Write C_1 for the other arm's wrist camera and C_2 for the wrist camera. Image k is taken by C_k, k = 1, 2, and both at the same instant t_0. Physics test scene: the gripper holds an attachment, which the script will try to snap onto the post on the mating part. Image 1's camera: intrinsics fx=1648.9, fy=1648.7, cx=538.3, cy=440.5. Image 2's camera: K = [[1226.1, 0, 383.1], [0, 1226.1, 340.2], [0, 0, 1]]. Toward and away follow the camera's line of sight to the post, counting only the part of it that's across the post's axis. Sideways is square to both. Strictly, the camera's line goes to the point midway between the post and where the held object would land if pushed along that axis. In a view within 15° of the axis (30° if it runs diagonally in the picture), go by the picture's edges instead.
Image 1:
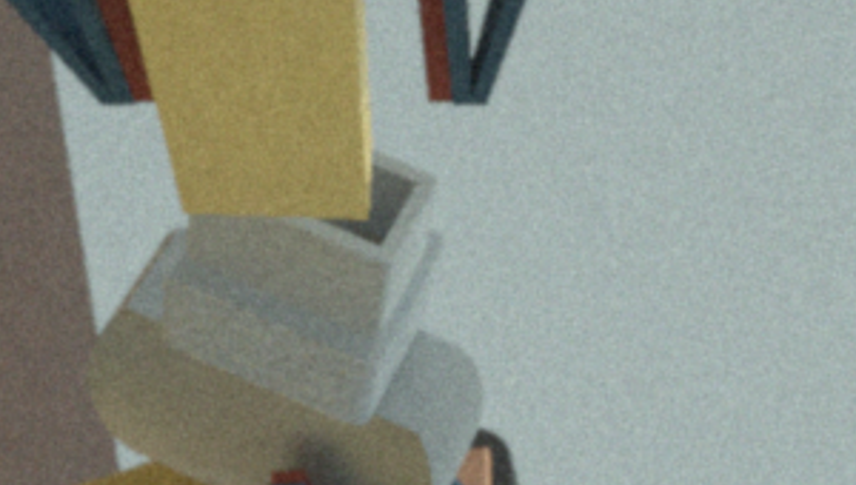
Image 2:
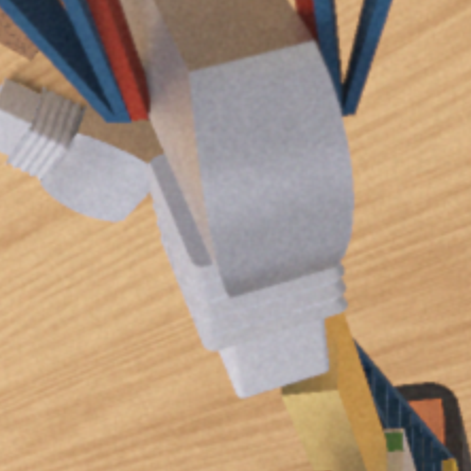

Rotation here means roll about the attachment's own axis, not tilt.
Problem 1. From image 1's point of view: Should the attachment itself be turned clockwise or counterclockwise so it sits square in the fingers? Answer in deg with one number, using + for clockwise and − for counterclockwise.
-22
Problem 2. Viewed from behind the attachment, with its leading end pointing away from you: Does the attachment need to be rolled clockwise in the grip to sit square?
Yes
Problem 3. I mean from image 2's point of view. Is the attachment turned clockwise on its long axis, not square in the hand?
No
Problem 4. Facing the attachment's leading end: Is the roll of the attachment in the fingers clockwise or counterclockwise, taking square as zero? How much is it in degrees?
Clockwise, 22°
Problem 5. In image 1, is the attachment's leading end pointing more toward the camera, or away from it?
Toward
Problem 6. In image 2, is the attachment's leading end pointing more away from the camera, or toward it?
Away
